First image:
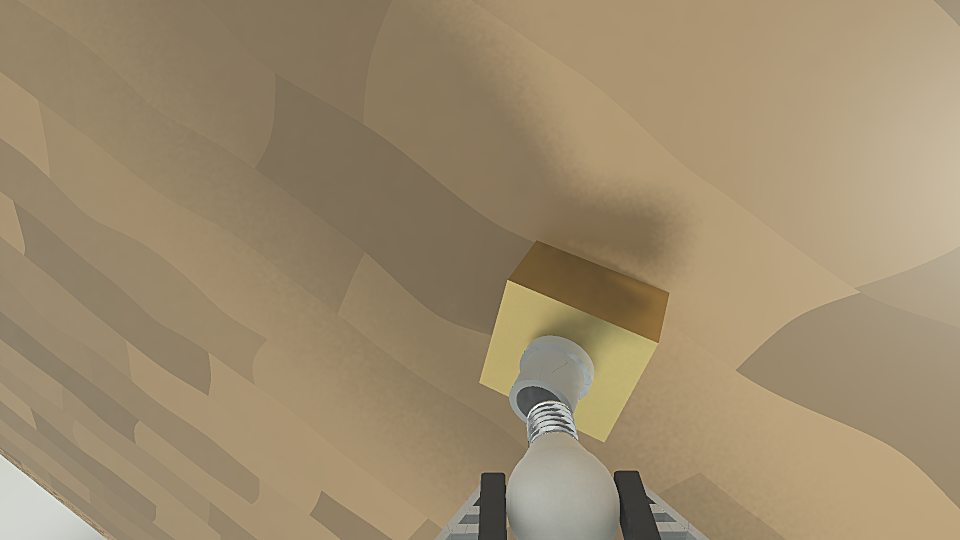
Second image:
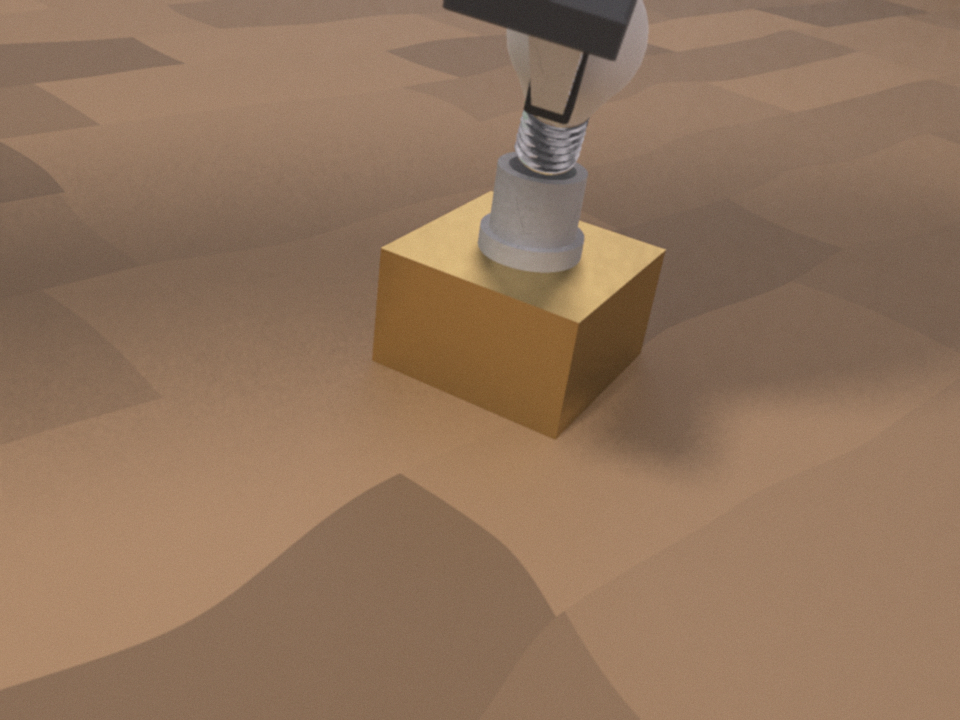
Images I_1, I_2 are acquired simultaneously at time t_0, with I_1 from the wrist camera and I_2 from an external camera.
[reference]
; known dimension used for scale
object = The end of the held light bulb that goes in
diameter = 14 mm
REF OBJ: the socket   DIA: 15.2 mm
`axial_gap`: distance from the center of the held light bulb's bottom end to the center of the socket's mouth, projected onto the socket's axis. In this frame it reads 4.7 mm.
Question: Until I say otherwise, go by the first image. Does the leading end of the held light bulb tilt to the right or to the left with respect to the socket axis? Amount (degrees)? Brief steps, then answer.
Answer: Leading end at [550, 418]
30 mm back along its center line: [561, 501]
If it were straight, that would be at [513, 505]
The difference has a component of 41.9 px to the right
At about 4.32 px/mm, that's 41.9 / 4.32 = 9.7 mm
Its back end leans asin(9.7 / 30) = 19° that way, so its leading end points to the left
Answer: left, 19 degrees

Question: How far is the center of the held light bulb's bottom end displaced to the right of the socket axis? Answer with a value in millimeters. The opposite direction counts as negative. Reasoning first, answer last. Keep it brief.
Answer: Leading end at [550, 418], socket at [539, 406]
Gap along the axis ≈ 4.7 mm
Pushed straight in, it lands at [554, 407]
Its miss has a component of 14.3 px to the right
Scale that way ≈ 3.41 px/mm
Offset = 14.3 / 3.41 = 4.2 mm
Answer: 4.2

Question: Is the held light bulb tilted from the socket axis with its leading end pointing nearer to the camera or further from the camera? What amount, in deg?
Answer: further, 14 degrees

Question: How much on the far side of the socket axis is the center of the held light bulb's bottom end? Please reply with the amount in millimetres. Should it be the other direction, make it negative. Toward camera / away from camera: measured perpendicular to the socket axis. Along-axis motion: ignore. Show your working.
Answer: The first image: leading end at [550, 418], socket at [539, 406]
The second image: leading end at [545, 153], socket at [542, 167]
Let g be the gap along the axis, d the offset away from the first image's camera, and s the offset to the right in the first image
s ≈ 4.2 mm
In the first image it looks 2.0 mm out along the axis: 0.74 g + 0.67 d - 0.01 s = 2.0
In the second image it looks 0.2 mm across the axis (right is positive): -0.91 d - 0.42 s = 0.2
Solving: g = 4.7 mm, d = -2.2 mm
Answer: -2.2
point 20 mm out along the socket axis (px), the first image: [517, 456]
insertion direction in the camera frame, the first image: [0.40, -0.48, 0.78]
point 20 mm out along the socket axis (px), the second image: [557, 76]
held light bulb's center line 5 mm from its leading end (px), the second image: [550, 135]
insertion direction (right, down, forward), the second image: [-0.12, 0.85, 0.51]
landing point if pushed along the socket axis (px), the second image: [542, 174]

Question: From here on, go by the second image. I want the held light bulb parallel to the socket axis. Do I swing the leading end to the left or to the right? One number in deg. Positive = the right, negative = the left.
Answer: 4

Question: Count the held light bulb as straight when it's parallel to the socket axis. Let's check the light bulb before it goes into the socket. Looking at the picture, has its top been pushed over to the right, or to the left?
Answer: Right

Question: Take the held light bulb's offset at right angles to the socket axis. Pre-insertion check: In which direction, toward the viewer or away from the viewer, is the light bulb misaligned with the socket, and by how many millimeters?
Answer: Toward the viewer, 4.7 mm

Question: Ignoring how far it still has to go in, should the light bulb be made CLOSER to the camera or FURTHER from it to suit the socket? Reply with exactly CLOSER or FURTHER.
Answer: FURTHER
